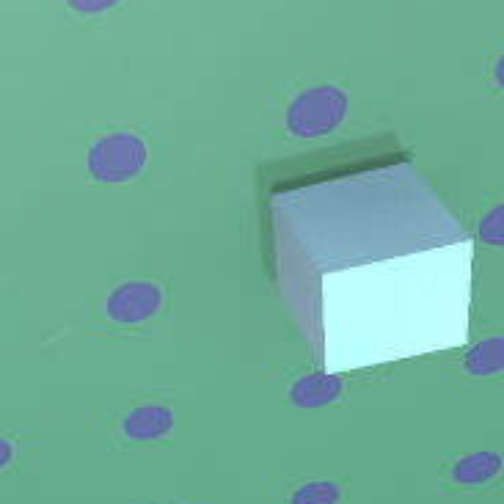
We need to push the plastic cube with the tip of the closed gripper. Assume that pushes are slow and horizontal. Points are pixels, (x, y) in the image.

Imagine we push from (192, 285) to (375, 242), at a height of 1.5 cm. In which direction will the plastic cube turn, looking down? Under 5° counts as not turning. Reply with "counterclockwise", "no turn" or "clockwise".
clockwise
